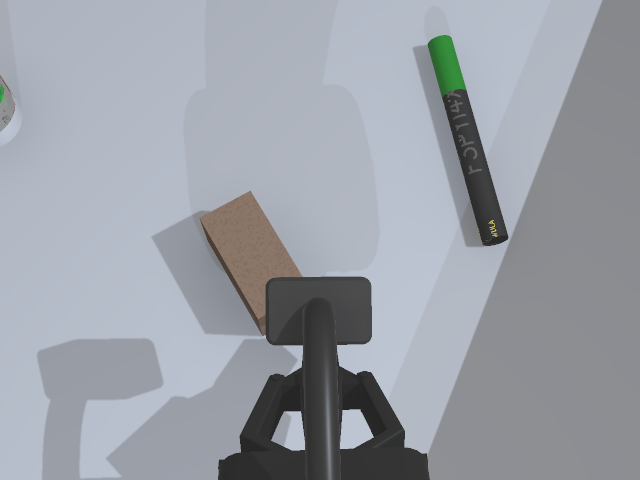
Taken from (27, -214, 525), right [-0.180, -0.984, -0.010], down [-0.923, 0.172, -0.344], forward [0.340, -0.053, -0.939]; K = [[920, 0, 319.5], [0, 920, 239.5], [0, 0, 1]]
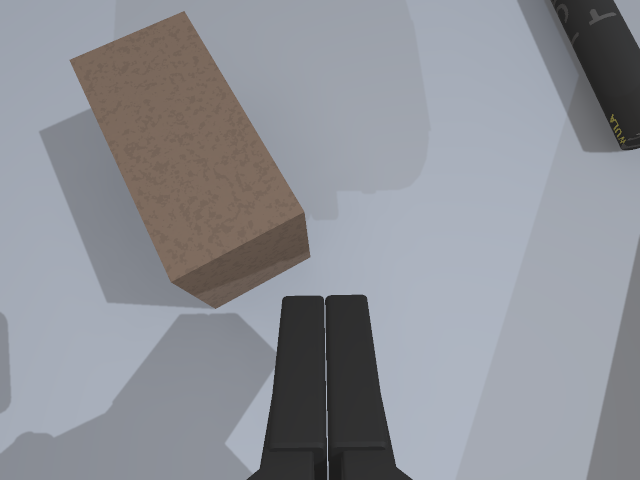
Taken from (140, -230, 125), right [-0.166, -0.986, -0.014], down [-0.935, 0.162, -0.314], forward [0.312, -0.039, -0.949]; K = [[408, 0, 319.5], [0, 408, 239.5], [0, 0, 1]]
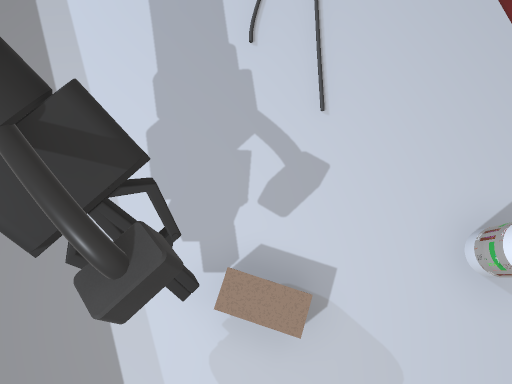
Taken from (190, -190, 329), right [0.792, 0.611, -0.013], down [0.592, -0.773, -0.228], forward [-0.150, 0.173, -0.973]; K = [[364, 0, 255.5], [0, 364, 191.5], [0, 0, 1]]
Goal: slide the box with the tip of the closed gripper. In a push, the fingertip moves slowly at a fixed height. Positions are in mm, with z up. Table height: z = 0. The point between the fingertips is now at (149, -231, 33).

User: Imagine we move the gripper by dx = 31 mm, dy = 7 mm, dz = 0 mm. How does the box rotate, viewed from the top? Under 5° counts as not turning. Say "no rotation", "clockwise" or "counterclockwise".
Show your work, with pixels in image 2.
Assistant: The push goes from (325, 328) to (276, 204).
In image 2, it goes mostly up.
The center of mass is at (200, 167). Projected to the push's height, it's at (185, 141).
The push's line passes right of the center of mass.
Pushing up, right of the center of mass, turns it counterclockwise.
Answer: counterclockwise

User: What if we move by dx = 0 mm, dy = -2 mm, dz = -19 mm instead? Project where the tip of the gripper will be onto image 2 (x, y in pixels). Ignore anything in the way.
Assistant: (331, 335)

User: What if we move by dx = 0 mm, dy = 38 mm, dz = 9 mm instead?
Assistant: (136, 356)
